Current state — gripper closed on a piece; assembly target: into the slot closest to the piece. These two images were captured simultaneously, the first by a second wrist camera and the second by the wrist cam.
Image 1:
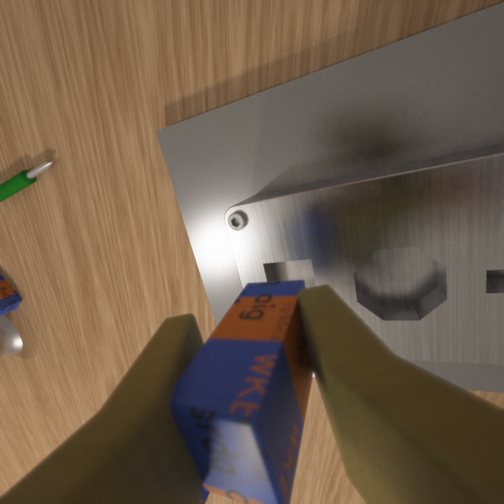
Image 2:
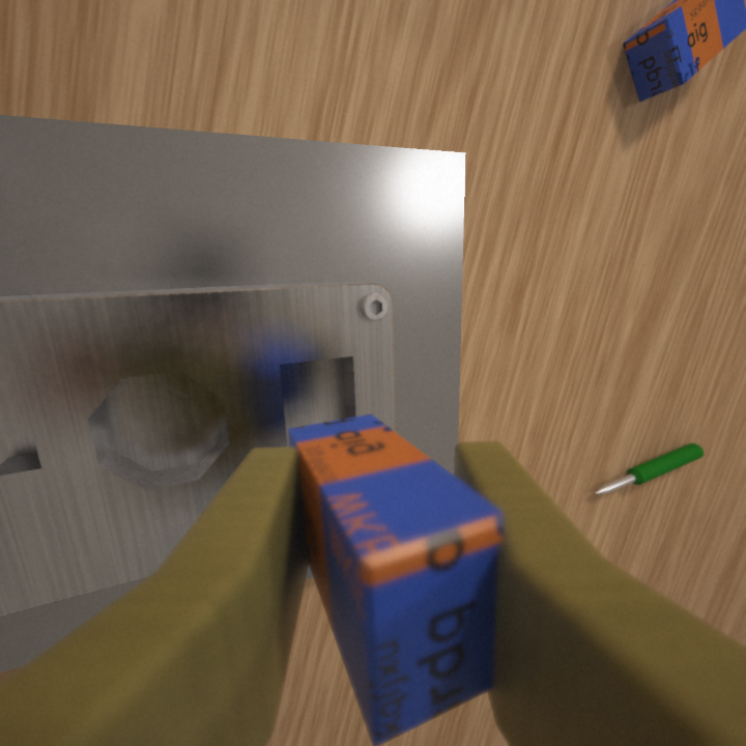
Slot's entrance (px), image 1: [292, 290]
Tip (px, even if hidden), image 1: [283, 313]
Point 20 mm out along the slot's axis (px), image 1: [278, 323]
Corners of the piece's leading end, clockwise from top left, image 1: [251, 283], [302, 281], [315, 343], [267, 341]
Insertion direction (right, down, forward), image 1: [0.34, -0.35, 0.87]
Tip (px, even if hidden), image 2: [334, 473]
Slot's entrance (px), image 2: [321, 407]
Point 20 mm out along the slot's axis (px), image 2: [345, 438]
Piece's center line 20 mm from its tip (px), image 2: [374, 532]
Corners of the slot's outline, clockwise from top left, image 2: [279, 364], [353, 356], [357, 444], [288, 458]
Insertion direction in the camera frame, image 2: [-0.36, -0.23, 0.90]
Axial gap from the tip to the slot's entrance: 23.0 mm
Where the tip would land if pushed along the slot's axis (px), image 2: [308, 429]
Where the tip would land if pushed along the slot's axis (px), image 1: [298, 277]
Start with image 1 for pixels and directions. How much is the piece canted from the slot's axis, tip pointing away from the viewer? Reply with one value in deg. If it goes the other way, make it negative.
-2.8
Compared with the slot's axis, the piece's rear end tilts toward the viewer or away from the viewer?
Away
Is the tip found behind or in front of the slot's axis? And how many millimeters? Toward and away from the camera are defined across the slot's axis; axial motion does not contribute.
6.2 mm in front
